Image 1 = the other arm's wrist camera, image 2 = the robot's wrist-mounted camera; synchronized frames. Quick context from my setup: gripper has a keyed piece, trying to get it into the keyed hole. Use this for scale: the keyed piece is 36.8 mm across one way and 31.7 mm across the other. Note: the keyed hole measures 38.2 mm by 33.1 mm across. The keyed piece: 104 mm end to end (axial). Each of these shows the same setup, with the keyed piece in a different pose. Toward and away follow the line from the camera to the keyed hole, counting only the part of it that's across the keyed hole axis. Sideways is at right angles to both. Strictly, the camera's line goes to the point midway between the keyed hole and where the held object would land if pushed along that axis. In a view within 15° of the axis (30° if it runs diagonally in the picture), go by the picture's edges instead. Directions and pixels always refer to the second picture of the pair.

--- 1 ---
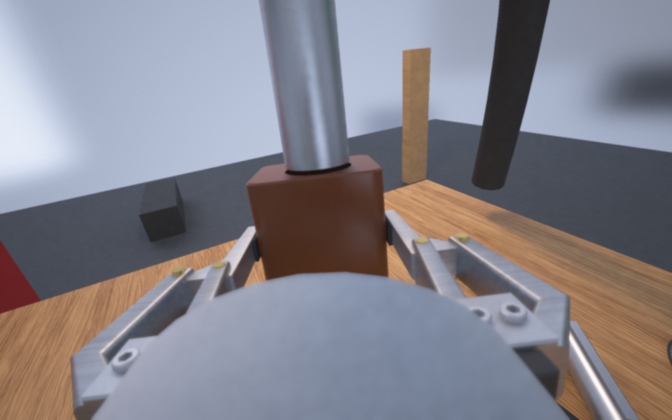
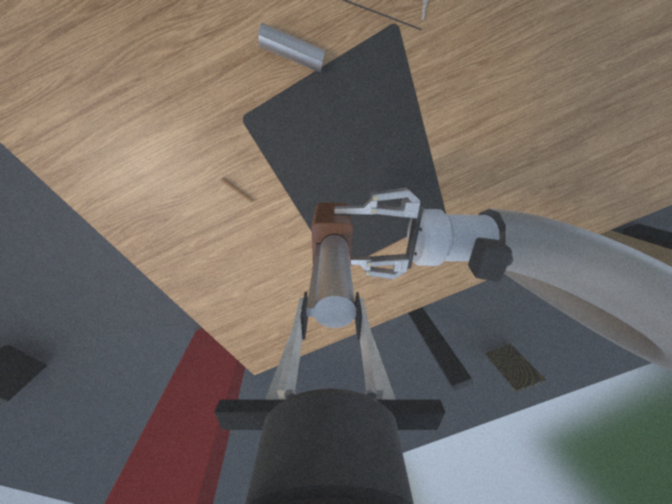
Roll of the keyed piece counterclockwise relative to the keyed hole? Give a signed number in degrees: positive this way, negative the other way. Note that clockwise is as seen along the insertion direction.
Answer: 0
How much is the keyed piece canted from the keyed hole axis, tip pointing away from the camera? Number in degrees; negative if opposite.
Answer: 0
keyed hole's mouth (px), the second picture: (334, 246)
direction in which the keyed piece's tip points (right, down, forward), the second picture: [-0.01, -0.46, 0.89]

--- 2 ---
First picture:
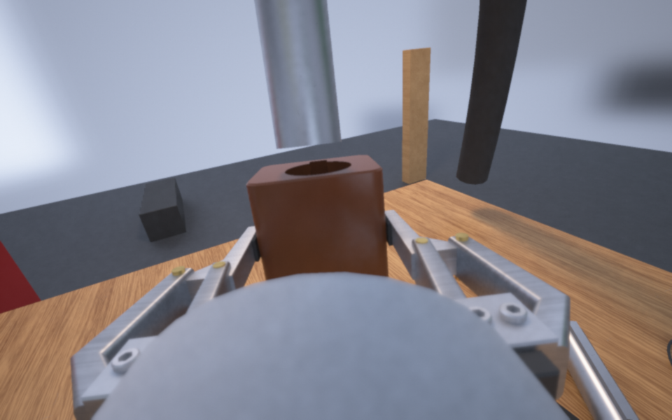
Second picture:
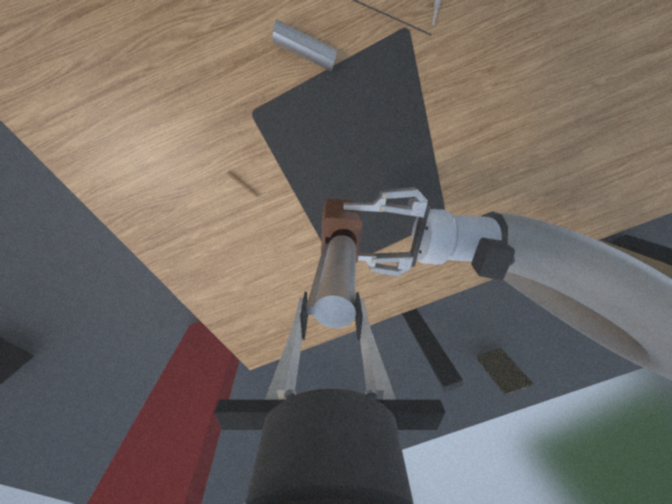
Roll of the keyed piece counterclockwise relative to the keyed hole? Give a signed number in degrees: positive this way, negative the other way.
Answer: 2
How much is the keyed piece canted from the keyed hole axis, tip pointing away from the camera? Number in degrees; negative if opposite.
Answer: 1
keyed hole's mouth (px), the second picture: (343, 241)
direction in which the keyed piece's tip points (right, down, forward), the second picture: [0.09, -0.46, 0.89]

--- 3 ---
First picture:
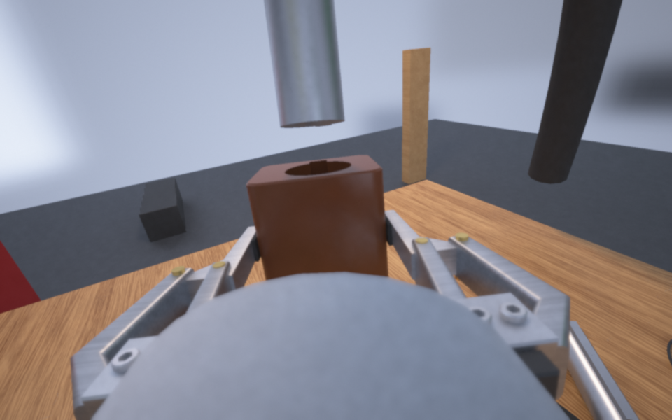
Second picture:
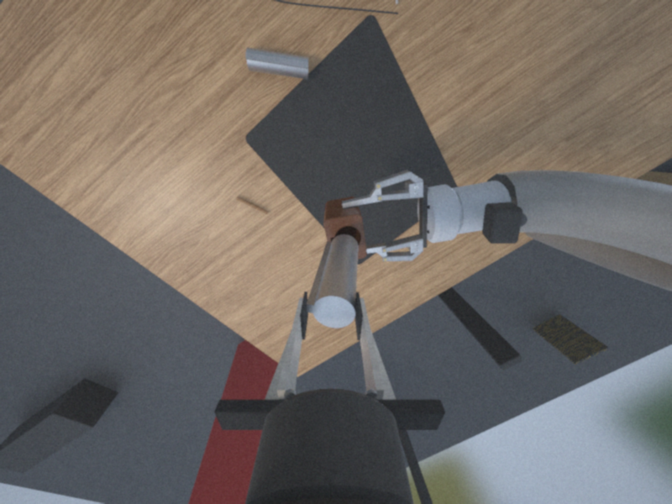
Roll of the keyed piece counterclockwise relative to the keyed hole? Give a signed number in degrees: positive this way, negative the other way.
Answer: -16
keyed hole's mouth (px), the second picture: (347, 238)
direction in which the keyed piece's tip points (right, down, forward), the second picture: [0.12, -0.47, 0.88]

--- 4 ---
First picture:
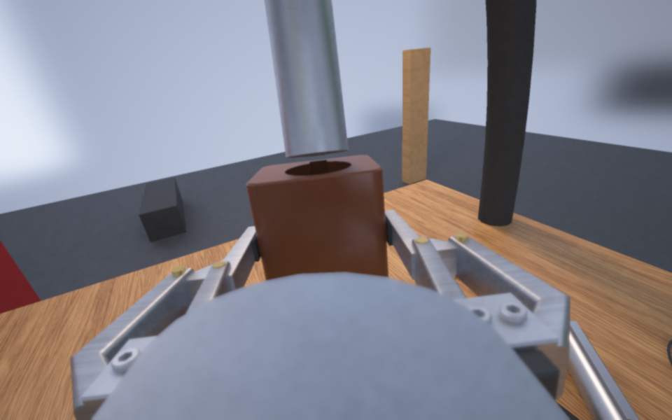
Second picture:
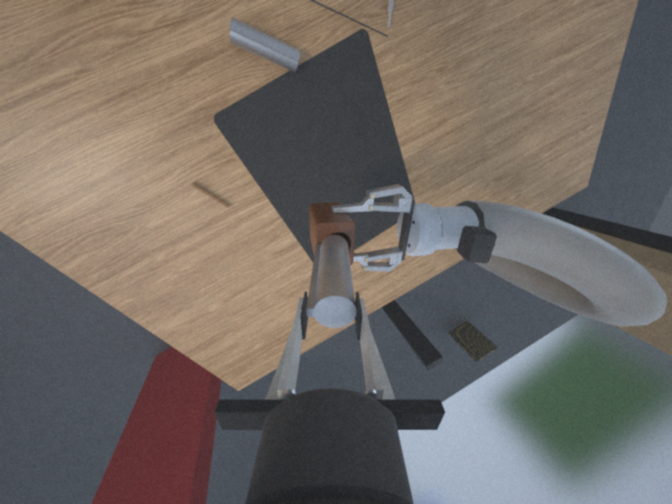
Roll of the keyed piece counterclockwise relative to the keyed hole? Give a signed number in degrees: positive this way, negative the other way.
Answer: 1
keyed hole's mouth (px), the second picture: (337, 244)
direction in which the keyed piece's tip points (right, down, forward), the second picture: [-0.01, -0.46, 0.89]

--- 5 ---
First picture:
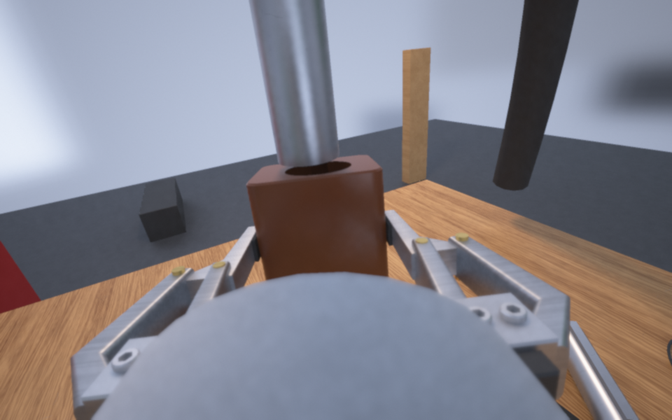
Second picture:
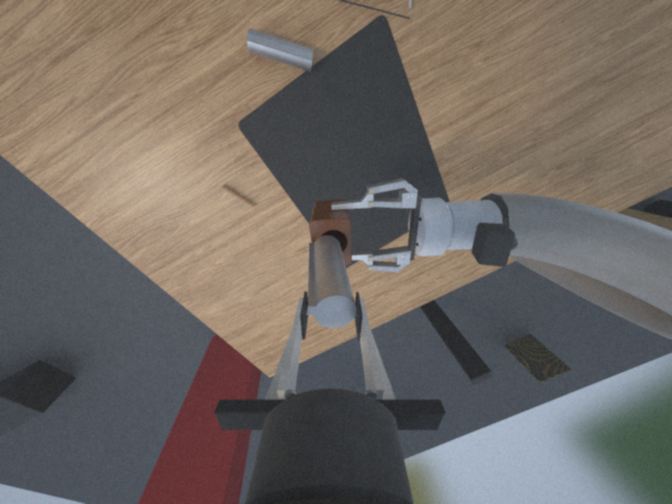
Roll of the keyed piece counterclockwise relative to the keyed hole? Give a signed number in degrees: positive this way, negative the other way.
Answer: -14
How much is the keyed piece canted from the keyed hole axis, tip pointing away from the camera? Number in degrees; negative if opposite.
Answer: 0
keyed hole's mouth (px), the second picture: (333, 242)
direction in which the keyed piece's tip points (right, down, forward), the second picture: [-0.10, -0.46, 0.89]
